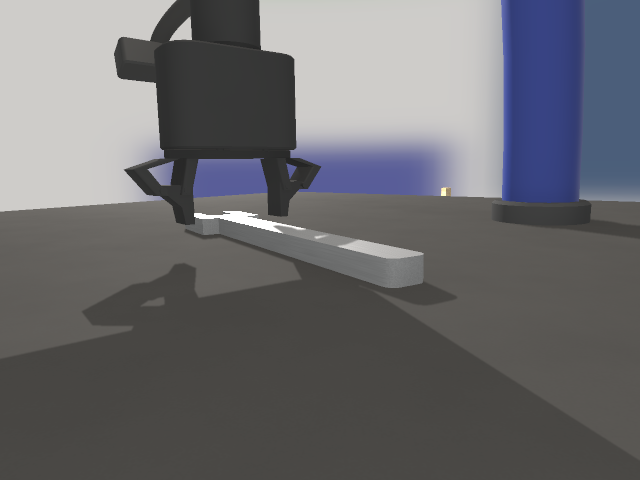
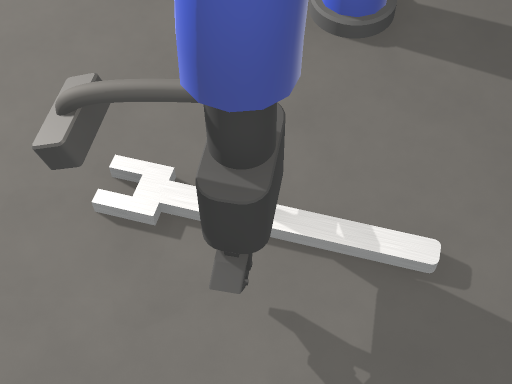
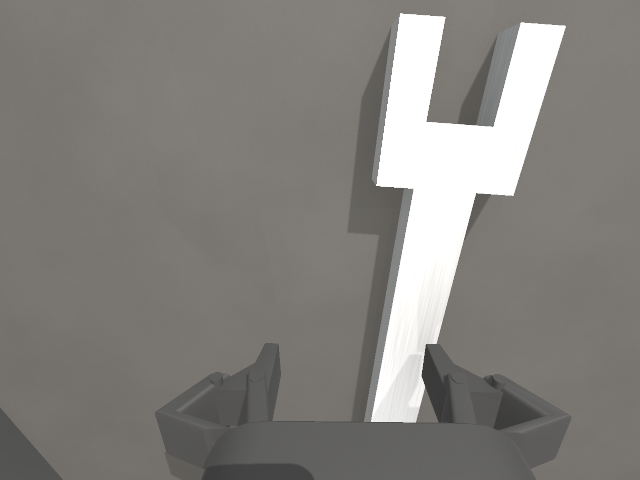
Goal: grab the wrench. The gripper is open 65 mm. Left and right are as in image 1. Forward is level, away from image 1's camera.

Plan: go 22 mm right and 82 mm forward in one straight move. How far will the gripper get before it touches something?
All the way
